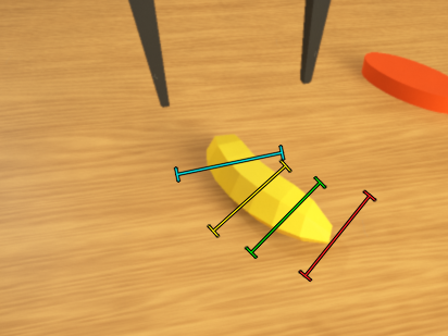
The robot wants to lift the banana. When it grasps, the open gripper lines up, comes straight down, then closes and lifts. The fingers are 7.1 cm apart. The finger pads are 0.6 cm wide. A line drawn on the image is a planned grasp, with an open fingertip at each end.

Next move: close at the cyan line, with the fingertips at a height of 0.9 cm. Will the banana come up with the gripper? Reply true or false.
true
